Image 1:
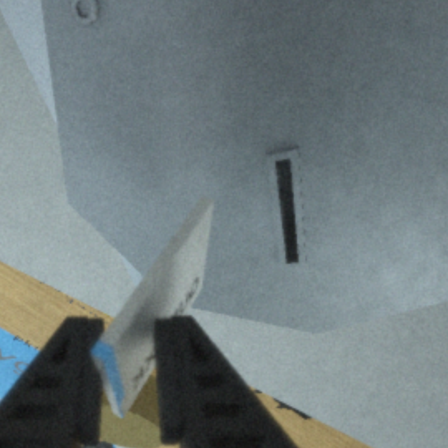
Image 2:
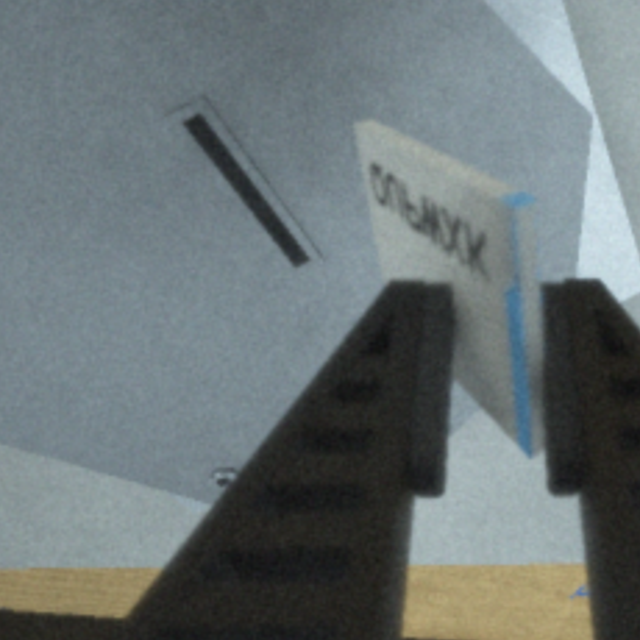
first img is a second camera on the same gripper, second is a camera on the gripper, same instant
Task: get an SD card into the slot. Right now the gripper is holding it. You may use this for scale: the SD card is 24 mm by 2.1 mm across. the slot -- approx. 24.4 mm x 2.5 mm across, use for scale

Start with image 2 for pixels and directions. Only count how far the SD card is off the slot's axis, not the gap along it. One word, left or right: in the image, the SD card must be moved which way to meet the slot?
left
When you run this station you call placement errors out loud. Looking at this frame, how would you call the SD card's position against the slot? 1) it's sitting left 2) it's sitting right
2
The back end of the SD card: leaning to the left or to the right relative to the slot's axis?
Right
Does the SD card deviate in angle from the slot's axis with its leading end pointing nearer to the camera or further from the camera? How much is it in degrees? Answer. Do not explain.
10° further
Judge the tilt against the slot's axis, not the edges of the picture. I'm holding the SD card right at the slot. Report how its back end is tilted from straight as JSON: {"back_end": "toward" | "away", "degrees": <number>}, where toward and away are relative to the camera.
{"back_end": "toward", "degrees": 10}
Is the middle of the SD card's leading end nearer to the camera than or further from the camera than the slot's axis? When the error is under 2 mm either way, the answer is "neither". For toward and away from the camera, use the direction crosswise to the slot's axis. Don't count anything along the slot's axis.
Nearer
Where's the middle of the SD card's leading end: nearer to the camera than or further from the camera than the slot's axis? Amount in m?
0.0026 m nearer
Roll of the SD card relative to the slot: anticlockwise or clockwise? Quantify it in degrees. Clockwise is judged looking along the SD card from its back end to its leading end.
20° clockwise
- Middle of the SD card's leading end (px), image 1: (202, 248)
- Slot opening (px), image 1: (288, 217)
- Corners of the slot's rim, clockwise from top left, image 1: (275, 161), (290, 158), (298, 262), (286, 263)
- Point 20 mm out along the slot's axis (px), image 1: (289, 288)
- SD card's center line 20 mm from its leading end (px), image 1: (149, 330)
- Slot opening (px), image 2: (252, 197)
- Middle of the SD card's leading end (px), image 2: (380, 220)
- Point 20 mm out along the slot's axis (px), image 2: (244, 285)
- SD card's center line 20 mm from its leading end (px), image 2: (461, 285)
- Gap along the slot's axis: 0.0124 m
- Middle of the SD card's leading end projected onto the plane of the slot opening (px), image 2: (369, 175)
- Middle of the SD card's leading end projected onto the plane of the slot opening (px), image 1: (210, 209)
